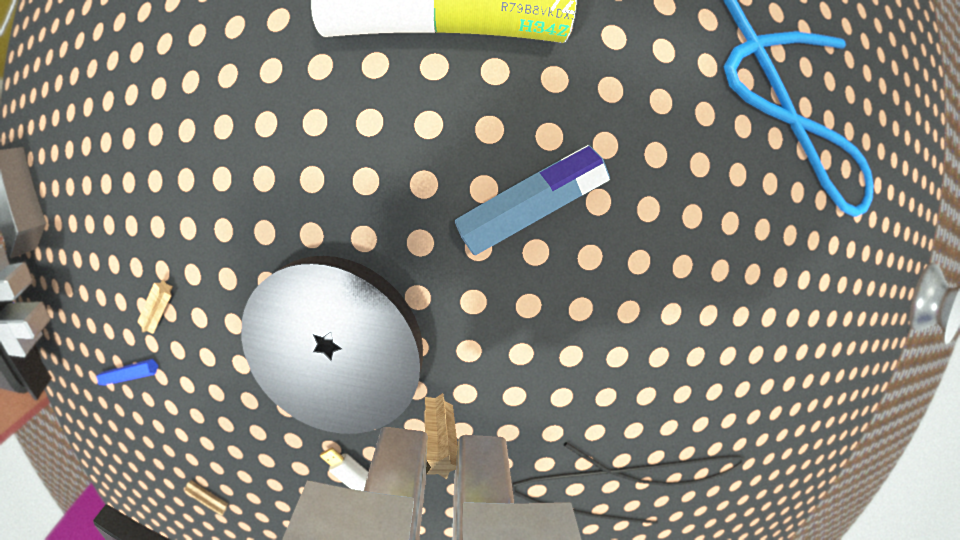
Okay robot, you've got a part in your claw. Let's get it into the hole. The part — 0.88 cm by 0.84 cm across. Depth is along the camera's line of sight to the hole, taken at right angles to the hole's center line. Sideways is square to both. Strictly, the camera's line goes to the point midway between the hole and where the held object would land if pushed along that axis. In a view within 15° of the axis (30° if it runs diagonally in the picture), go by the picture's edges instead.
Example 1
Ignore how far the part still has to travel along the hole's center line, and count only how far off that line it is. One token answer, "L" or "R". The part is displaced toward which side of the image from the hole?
R
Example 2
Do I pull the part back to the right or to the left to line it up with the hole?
left
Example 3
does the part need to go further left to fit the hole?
yes
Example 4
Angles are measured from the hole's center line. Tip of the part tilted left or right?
Left
